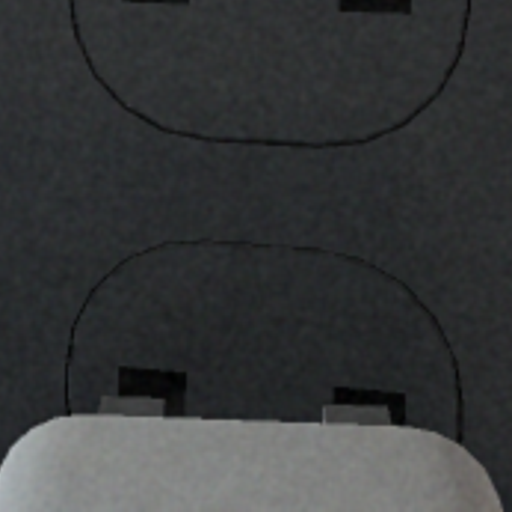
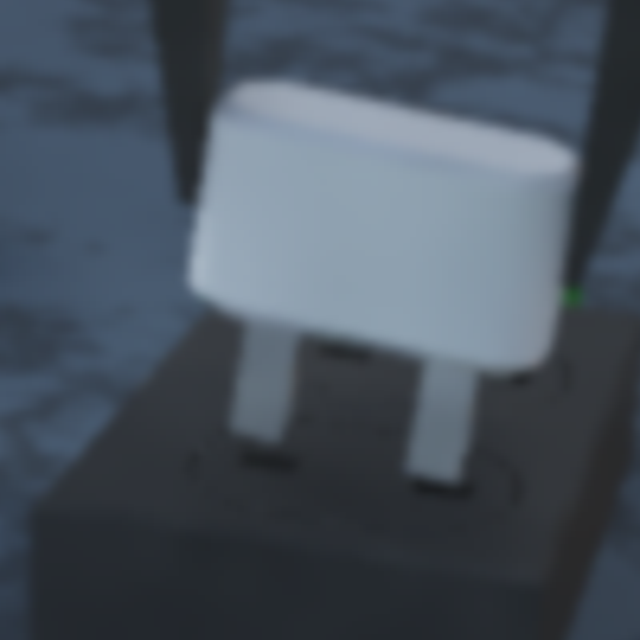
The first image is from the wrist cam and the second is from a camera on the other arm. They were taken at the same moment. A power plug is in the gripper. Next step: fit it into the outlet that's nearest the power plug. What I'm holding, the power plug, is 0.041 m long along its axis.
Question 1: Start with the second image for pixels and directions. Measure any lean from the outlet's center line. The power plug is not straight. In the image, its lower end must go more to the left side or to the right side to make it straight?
right
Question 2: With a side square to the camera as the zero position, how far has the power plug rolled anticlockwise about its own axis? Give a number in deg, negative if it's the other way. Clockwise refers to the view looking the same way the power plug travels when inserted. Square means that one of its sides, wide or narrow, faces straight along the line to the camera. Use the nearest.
-8.2
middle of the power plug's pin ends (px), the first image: (243, 418)
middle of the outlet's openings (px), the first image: (258, 402)
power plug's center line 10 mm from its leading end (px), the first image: (243, 473)
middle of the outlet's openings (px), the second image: (356, 474)
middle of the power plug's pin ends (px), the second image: (345, 454)
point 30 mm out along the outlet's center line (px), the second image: (373, 238)
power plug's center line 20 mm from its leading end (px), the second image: (372, 300)
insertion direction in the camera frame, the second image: [-0.08, 0.91, 0.41]
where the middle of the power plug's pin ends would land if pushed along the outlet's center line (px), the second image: (344, 474)
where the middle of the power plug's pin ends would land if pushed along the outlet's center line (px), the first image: (245, 406)
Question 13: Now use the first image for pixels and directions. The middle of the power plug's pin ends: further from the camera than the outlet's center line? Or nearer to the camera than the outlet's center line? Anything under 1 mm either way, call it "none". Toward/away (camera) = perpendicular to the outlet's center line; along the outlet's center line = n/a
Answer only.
none
